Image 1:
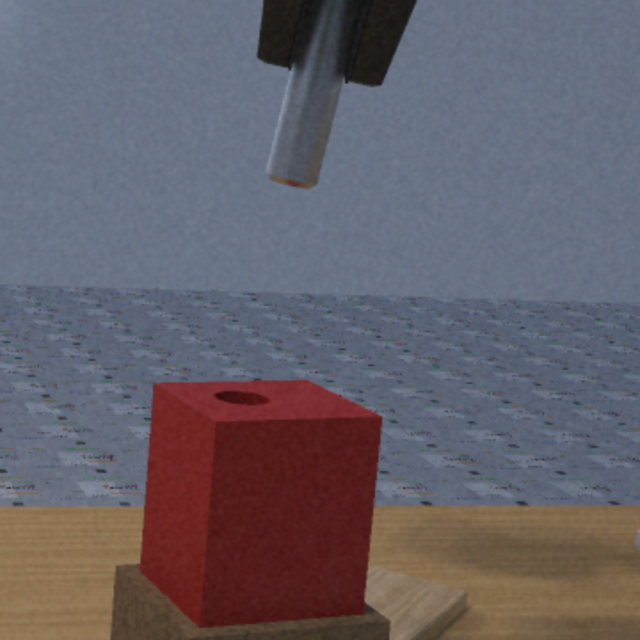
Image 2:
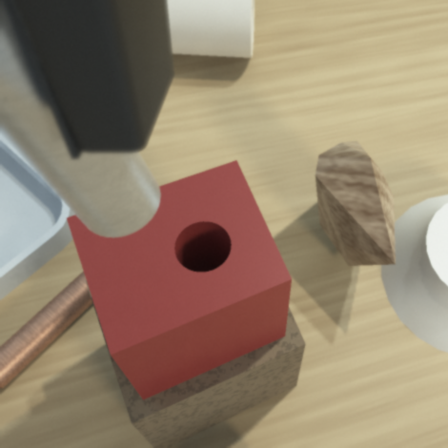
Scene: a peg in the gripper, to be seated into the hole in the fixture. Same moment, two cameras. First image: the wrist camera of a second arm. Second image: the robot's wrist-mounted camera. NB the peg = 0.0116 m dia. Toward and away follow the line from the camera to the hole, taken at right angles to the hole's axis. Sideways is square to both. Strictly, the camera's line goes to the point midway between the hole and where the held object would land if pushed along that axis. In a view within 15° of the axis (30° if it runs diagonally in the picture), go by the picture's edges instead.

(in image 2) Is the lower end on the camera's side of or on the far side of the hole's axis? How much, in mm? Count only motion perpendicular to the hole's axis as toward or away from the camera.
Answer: Camera's side, 10.1 mm

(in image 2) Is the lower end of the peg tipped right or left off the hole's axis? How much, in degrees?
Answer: Right, 8.6 degrees

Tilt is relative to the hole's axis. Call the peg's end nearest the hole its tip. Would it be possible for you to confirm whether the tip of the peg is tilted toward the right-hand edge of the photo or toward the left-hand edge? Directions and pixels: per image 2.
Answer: It is tilted toward the right-hand edge.

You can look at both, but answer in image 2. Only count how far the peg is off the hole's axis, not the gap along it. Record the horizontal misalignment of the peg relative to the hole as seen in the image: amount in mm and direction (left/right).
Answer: 11.1 mm left

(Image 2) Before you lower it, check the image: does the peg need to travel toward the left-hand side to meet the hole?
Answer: No
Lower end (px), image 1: (290, 184)
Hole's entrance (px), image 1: (241, 397)
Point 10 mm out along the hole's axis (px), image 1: (245, 352)
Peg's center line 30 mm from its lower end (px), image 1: (323, 49)
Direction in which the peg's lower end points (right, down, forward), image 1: [-0.22, 0.96, 0.15]
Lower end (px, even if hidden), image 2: (123, 205)
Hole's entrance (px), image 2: (203, 246)
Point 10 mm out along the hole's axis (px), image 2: (199, 226)
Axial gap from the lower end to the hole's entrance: 45.6 mm
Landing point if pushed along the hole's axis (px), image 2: (161, 304)
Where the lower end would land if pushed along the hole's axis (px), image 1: (272, 386)

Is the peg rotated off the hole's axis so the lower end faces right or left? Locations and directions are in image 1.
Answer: Left
